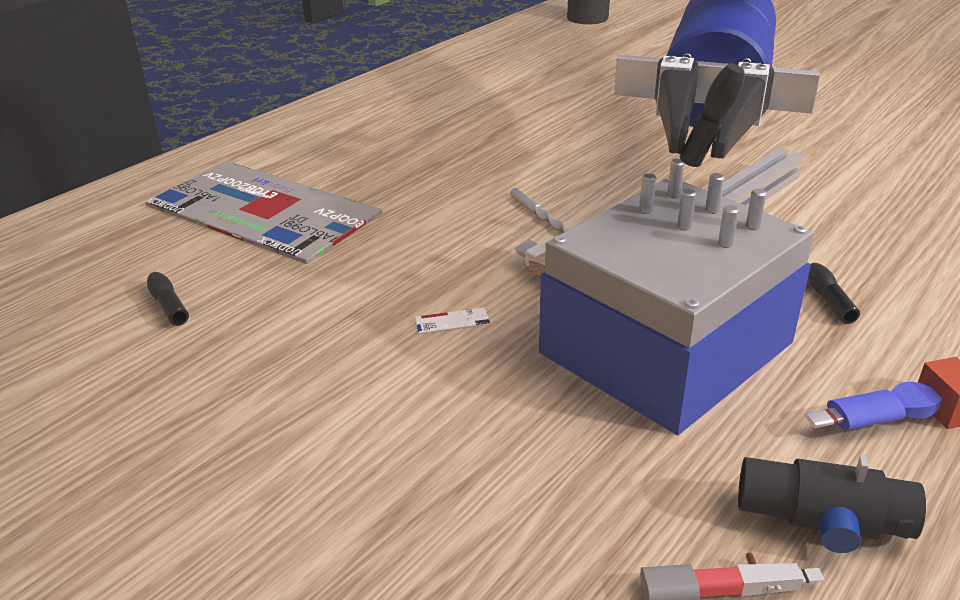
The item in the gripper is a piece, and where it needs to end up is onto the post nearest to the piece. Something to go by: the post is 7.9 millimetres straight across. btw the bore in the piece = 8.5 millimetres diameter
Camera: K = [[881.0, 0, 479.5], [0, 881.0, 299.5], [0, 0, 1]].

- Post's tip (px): (689, 191)
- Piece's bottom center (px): (690, 160)
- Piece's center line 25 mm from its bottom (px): (710, 119)
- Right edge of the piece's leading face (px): (701, 164)
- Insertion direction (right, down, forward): [0.02, 0.82, 0.57]
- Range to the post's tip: 48.4 cm
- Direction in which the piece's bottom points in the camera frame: [-0.26, 0.72, 0.64]
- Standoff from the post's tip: 1.81 cm
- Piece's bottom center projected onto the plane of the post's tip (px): (686, 191)
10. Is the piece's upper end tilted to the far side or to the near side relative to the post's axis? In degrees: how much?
3 degrees to the near side
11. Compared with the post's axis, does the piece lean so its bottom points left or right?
Left
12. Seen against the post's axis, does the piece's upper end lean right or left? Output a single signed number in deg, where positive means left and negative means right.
-17
